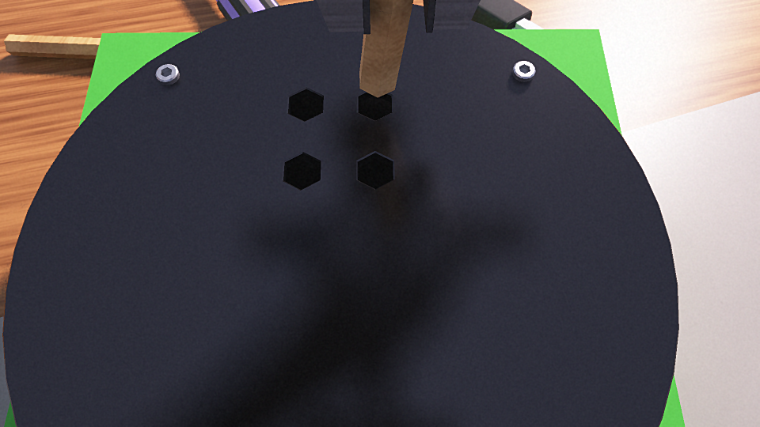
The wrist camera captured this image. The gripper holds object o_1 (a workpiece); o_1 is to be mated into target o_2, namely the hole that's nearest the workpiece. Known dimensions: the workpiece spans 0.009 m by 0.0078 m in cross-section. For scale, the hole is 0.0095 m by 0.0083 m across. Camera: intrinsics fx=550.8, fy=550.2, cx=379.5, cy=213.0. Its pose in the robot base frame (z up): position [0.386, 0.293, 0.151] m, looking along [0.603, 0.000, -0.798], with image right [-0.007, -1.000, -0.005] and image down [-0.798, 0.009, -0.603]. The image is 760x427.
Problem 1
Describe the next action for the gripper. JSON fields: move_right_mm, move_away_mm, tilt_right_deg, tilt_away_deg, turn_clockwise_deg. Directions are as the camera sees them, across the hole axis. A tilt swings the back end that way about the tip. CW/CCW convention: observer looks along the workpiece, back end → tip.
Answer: {"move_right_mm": -0.5, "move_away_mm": 2.7, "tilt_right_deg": -6, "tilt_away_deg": 0, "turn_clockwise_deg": 1}
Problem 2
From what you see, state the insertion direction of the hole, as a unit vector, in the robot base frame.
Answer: [0.23, 0.00, -0.97]
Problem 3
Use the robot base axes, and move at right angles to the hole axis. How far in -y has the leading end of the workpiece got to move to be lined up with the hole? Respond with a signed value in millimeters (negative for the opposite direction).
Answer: -0.6
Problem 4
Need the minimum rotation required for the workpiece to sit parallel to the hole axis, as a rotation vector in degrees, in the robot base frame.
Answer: [-6, 0, -1]
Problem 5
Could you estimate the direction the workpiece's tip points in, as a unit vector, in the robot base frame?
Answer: [0.23, 0.11, -0.97]
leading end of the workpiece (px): (376,81)
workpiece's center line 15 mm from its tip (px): (384,35)
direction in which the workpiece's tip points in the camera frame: [-0.10, 0.40, 0.91]
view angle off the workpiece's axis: 38°
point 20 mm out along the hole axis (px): (373,48)
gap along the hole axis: 12.1 mm
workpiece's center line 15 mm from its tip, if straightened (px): (376,35)
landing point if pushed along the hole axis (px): (377,112)
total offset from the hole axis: 2.8 mm
